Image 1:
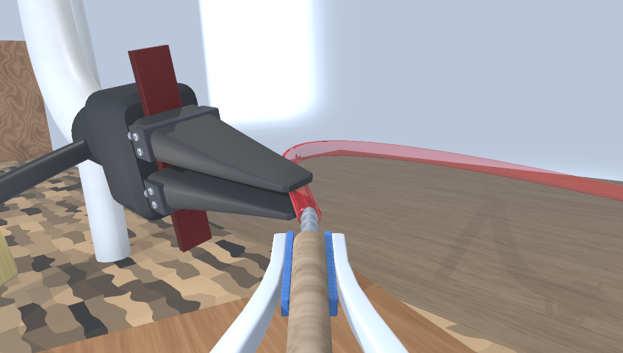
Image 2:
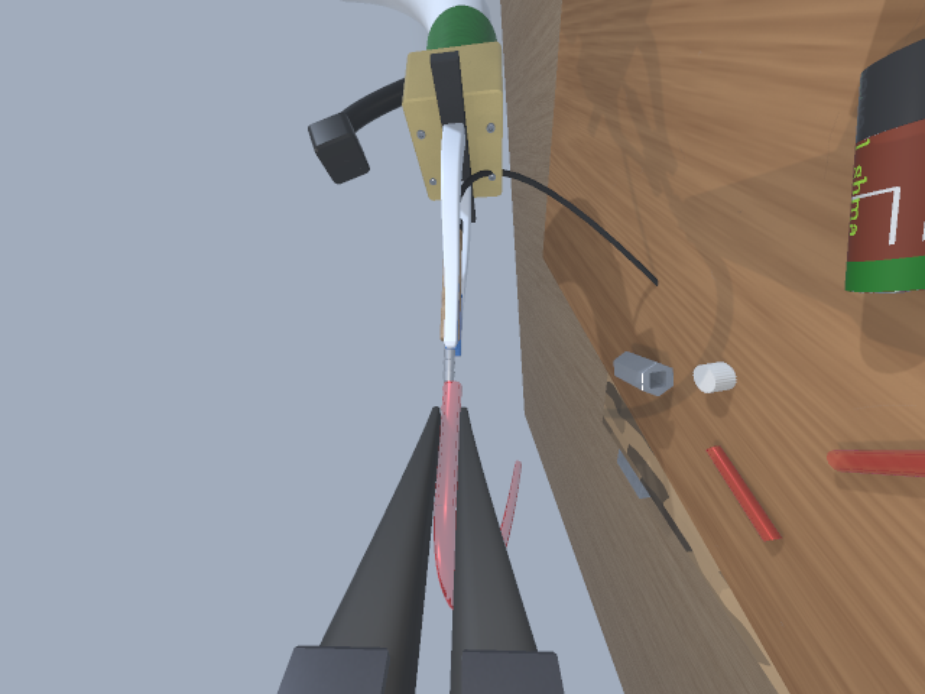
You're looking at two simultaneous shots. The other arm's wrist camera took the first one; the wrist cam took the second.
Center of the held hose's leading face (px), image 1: (309, 216)
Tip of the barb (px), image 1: (309, 212)
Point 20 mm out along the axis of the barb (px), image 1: (309, 190)
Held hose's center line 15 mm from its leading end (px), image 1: (303, 199)
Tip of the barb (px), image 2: (448, 382)
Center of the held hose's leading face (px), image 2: (452, 383)
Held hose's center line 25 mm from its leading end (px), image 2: (449, 435)
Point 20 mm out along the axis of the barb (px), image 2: (447, 423)
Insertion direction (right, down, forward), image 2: [0.02, -0.96, 0.29]
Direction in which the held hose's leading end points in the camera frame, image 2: [0.04, -0.89, 0.46]
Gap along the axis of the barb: 0.9 mm
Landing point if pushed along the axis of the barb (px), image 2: (452, 382)
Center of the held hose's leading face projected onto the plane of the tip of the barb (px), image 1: (309, 218)

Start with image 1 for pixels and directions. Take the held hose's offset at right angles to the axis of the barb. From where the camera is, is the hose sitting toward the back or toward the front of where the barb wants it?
back

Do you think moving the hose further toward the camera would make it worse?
No

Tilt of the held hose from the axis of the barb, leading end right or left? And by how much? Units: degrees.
11° right

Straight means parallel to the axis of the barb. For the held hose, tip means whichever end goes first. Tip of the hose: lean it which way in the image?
Left

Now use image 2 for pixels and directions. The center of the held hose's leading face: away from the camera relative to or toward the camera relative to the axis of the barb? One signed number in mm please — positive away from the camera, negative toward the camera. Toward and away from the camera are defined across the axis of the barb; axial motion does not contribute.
-0.1
